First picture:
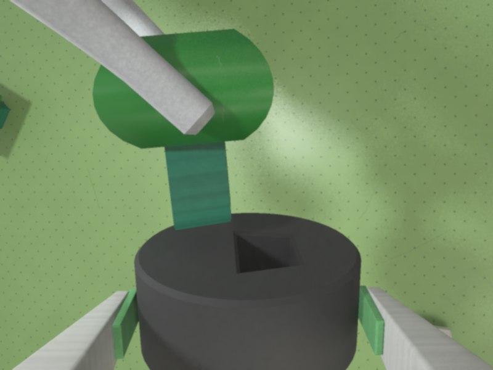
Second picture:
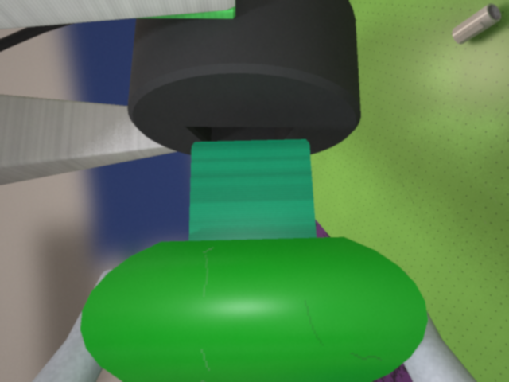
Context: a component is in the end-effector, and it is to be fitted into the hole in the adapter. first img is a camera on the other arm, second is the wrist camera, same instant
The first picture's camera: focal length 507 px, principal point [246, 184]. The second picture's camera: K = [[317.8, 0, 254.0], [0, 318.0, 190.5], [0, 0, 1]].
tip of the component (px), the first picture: [205, 213]
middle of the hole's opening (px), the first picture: [266, 248]
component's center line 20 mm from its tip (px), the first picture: [197, 144]
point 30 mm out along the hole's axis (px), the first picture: [266, 145]
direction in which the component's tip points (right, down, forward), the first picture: [0.08, 0.97, 0.24]
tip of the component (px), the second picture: [250, 152]
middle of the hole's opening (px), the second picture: [241, 138]
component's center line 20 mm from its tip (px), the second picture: [252, 233]
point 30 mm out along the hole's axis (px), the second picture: [239, 237]
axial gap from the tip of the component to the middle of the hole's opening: 10 mm
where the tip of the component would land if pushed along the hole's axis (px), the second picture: [251, 114]
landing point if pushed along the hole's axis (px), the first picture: [206, 246]
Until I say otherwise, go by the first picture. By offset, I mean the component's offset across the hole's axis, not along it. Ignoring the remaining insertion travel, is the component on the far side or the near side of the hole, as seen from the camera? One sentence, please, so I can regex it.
It is on the far side.
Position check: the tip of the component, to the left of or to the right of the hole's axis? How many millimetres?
left, 17 mm
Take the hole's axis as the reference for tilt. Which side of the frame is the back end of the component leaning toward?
Left
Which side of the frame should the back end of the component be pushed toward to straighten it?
Right
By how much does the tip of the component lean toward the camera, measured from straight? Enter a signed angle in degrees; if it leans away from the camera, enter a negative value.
2°
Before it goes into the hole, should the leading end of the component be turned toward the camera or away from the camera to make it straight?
away
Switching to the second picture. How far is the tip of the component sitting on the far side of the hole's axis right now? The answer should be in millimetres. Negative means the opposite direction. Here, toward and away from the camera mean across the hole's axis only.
-17
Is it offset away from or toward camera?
Toward
